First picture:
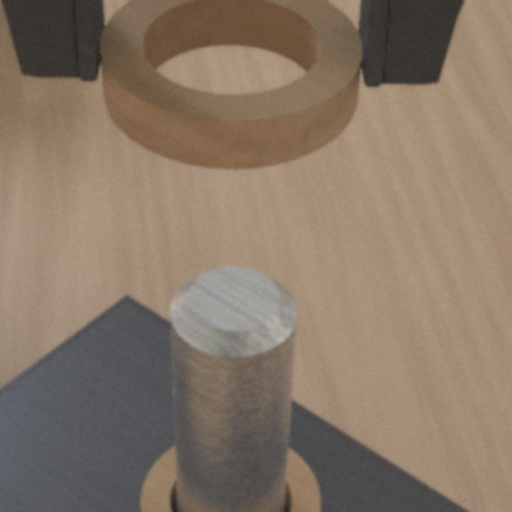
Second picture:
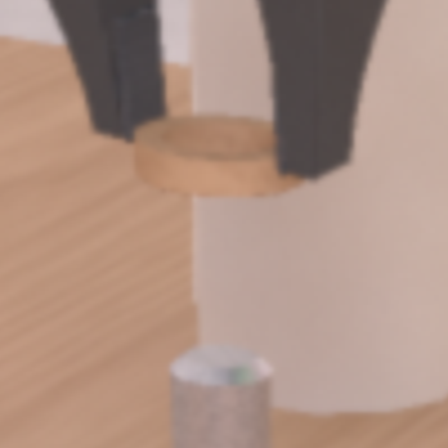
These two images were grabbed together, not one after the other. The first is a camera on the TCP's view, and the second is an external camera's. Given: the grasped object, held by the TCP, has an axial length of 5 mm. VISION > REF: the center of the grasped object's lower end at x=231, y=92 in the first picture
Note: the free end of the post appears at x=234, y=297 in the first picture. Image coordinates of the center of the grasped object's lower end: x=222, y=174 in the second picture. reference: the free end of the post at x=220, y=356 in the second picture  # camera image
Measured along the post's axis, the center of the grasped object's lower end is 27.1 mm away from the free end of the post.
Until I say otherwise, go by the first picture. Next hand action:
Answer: It's lined up and straight, so guide it straight on.
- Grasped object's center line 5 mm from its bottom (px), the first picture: x=231, y=46
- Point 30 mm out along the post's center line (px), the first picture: x=237, y=64
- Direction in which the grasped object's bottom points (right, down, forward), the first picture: [-0.03, 0.69, 0.72]
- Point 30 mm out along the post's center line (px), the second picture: x=217, y=154
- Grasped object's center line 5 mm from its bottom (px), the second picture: x=221, y=140
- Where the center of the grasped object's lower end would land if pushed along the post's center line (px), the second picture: x=224, y=356
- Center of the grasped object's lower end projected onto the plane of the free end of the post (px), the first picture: x=228, y=299

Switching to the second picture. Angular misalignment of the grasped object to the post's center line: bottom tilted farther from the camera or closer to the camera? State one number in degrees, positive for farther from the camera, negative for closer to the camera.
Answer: 0
